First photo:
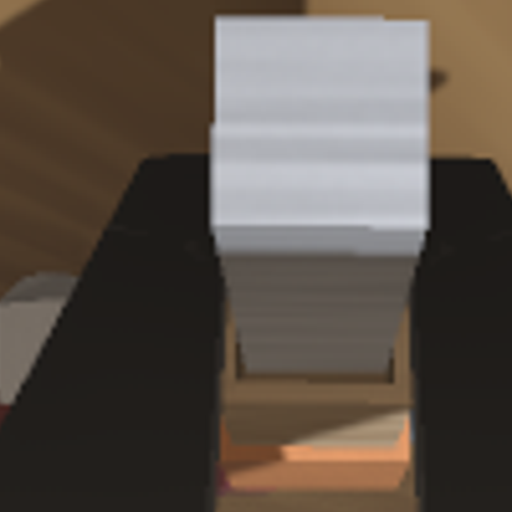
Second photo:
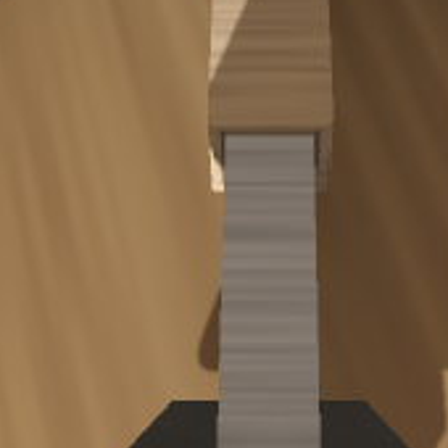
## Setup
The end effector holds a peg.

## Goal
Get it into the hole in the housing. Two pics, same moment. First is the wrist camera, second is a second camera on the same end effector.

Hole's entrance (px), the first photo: [315, 303]
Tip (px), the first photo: [316, 301]
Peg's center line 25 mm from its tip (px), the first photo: [317, 240]
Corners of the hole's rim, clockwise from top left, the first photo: [236, 224], [394, 225], [394, 383], [234, 382]
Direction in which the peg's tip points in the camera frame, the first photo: [0.00, 0.23, 0.97]
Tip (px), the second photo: [269, 161]
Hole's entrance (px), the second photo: [270, 159]
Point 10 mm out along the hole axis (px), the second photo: [270, 231]
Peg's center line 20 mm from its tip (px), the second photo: [269, 311]
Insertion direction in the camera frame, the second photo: [0.00, -0.83, 0.55]
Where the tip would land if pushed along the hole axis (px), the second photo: [269, 159]
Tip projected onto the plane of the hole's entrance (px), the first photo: [316, 301]
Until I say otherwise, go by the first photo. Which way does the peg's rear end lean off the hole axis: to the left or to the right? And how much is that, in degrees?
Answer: Right, 0.1°
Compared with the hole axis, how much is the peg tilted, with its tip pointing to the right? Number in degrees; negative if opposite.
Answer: -0.1
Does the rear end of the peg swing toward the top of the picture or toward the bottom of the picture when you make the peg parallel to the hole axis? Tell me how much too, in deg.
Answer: 0.0°
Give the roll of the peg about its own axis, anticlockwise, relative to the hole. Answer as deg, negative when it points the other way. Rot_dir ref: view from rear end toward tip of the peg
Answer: 0.0
